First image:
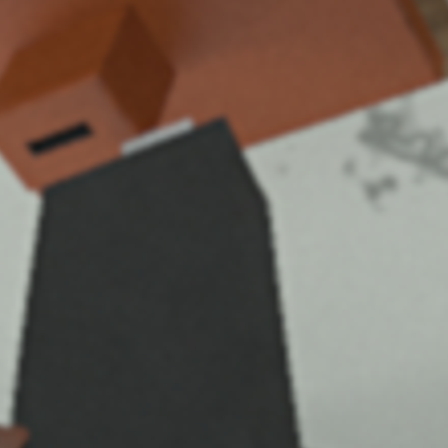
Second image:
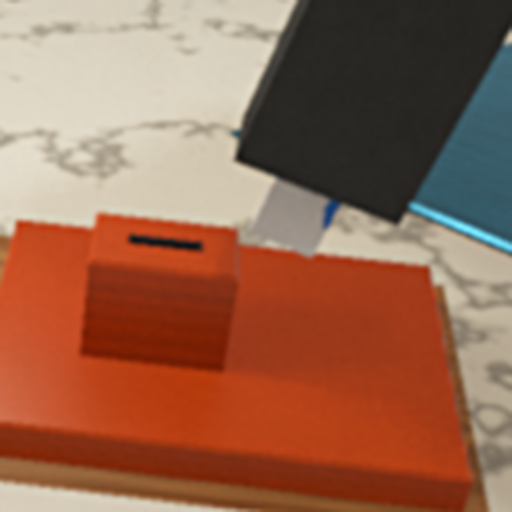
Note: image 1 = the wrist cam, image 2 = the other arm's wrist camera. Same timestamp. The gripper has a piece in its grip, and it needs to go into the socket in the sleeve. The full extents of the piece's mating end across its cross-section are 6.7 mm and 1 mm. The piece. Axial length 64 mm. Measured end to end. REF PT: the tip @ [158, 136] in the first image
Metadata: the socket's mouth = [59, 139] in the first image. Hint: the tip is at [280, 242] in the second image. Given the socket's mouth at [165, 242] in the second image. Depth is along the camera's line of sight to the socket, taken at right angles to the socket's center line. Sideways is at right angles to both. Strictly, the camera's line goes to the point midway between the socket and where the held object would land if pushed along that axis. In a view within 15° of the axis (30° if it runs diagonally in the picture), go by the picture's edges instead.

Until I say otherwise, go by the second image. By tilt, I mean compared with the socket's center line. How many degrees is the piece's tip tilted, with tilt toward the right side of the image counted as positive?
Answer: -14°
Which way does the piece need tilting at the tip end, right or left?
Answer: Right
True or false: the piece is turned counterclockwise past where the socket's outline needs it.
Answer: False
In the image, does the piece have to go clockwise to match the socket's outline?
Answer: No.
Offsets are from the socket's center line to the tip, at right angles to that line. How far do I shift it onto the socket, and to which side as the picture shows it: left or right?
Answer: 11 mm to the left
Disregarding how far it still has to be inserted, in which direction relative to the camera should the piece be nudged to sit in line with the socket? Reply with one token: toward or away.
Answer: away
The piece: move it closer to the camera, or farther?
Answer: Farther
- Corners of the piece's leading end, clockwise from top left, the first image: [121, 145], [190, 117], [195, 127], [127, 154]
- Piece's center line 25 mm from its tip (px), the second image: [394, 22]
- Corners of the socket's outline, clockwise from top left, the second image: [131, 235], [200, 243], [200, 250], [130, 242]
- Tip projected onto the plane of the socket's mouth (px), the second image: [276, 264]
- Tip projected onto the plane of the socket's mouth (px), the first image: [165, 117]
